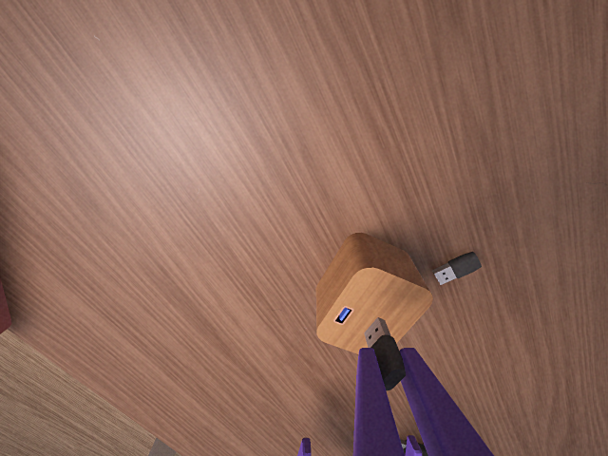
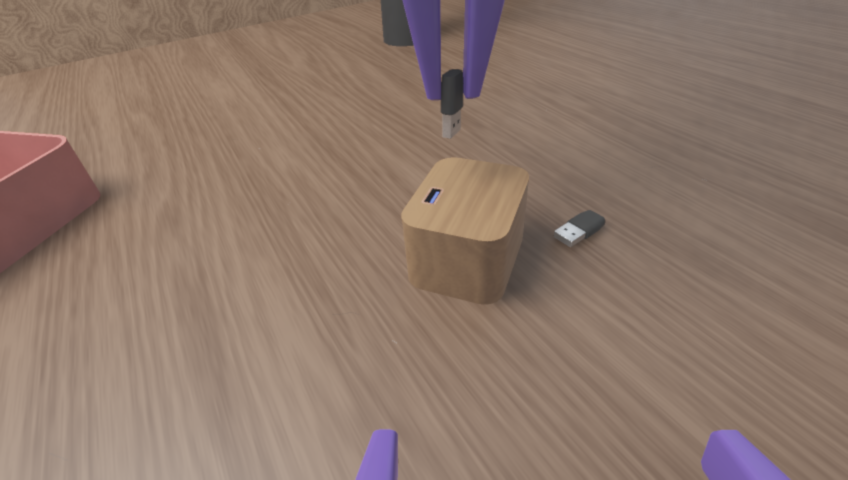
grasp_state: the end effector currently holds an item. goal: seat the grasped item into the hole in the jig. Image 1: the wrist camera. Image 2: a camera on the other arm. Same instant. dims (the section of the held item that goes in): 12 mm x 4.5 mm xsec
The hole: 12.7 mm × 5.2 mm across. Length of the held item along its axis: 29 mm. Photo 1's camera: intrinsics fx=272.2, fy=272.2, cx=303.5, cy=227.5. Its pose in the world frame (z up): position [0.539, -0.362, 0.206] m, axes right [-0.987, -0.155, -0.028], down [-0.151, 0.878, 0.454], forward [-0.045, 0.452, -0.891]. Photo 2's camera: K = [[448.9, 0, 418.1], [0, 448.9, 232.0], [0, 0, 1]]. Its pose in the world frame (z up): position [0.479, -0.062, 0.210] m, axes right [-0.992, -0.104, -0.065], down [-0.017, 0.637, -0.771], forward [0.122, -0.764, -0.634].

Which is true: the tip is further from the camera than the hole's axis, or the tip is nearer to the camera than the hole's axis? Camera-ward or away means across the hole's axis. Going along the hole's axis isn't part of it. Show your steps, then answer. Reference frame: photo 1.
Photo 1: tip at [374, 326], hole at [343, 315]
Photo 2: tip at [451, 133], hole at [432, 195]
Let g be the gap along the axis, d the offset away from photo 1's camera, and s the offset to the right in photo 1
s ≈ 15.2 mm
In photo 1 it looks 6.7 mm out along the axis: 0.71 g + 0.7 d - 0.04 s = 6.7
In photo 2 it looks 29.7 mm out along the axis: 0.82 g - 0.55 d + 0.15 s = 29.7
Solving: g = 24.1 mm, d = -14.0 mm
=> nearer
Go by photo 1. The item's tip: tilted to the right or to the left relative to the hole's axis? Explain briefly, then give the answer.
Tip at [374, 326]
20 mm back along its center line: [385, 360]
If it were straight, that would be at [383, 362]
The difference has a component of 2.2 px to the right
At about 2.37 px/mm, that's 2.2 / 2.37 = 0.9 mm
Its back end leans asin(0.9 / 20) = 3° that way, so its tip points to the left
=> left
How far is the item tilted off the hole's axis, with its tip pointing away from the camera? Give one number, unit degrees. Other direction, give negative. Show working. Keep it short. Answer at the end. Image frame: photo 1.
If it were straight, the item would be seen about 48° from end-on
It's seen about 45° from end-on
Its back end leans 48 - 45 = 3° nearer to the camera, so its tip points further from the camera
=> 3
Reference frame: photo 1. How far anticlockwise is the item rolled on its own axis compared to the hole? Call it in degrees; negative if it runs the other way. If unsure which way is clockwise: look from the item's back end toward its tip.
-5
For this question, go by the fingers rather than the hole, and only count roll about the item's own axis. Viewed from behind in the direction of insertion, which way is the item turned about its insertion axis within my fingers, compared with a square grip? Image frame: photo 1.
Clockwise
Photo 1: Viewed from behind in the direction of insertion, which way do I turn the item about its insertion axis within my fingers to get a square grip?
Anticlockwise
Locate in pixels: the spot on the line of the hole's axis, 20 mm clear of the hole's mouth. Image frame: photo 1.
[347, 343]
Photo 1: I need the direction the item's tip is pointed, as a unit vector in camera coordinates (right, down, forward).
[-0.01, -0.40, 0.92]
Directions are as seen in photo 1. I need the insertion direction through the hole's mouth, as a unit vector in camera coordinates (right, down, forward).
[0.03, -0.45, 0.89]
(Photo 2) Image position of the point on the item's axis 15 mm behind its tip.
[452, 103]
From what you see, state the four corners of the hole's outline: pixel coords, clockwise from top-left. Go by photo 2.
[432, 188], [442, 189], [433, 203], [423, 202]
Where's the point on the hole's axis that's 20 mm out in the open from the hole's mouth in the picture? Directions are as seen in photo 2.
[430, 160]
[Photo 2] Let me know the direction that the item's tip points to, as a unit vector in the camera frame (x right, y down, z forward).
[0.03, 0.81, 0.58]
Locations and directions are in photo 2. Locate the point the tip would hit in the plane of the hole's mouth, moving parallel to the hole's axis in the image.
[452, 175]
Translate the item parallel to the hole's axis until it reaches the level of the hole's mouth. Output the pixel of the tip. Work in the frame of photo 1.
[365, 294]
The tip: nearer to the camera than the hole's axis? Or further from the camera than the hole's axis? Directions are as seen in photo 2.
further
